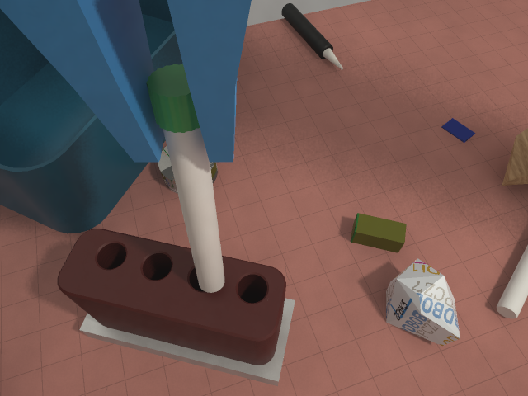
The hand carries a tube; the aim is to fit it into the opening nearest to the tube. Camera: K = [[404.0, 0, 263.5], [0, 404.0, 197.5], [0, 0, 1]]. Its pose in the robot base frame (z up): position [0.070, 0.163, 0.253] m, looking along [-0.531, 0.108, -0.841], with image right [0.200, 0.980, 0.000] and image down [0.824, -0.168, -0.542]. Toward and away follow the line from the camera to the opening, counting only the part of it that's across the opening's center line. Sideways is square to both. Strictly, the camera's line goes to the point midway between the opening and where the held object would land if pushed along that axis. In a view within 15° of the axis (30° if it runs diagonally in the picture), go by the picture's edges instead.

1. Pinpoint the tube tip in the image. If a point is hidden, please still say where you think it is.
(212, 281)

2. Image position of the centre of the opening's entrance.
(203, 276)

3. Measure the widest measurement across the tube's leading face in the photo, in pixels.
24

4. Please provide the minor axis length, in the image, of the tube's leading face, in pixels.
21

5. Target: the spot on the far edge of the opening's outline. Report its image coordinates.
(199, 263)

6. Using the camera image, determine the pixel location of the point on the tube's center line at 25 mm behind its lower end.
(206, 252)

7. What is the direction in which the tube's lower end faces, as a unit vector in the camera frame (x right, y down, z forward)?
[-0.01, 0.65, 0.76]

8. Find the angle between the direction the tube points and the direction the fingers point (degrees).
8

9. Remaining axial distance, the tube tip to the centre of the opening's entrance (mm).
2.4 mm

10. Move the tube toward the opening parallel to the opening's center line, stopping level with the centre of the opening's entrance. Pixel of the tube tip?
(212, 283)

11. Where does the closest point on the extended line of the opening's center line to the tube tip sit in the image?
(203, 274)

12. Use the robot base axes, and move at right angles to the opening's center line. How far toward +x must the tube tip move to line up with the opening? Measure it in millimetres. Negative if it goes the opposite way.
-4.3

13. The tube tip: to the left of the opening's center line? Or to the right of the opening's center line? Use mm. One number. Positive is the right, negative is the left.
2.9

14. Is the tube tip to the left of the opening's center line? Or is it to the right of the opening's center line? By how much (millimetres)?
2.9 mm right

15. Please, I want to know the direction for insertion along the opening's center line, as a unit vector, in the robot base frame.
[0.00, 0.00, -1.00]

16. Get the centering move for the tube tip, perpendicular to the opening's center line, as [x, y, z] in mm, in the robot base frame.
[-4.3, -3.6, 0.0]

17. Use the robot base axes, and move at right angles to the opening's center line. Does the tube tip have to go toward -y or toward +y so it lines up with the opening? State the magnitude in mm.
3.6 mm -y

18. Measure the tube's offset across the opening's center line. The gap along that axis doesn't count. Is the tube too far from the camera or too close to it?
Too close to the camera, by 4.8 mm.

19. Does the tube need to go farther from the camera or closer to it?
Farther from the camera, by 4.8 mm.

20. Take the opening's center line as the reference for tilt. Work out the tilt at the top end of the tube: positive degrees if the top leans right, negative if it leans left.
+3°

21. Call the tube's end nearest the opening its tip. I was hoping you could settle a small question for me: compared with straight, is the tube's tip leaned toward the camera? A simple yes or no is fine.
Yes
